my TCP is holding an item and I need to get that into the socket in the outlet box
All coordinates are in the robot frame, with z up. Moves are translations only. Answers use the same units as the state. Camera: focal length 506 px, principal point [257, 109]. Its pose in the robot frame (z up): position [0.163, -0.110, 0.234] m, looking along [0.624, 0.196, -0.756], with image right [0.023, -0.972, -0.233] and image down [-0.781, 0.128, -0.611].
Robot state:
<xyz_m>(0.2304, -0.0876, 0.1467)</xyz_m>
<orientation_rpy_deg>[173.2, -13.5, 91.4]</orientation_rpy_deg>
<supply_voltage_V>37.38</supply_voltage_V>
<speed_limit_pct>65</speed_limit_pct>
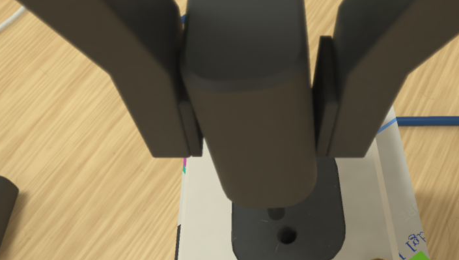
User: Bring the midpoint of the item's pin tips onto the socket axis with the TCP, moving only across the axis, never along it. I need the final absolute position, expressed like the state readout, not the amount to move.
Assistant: (0.2290, -0.0883, 0.1467)
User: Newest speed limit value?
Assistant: 65%
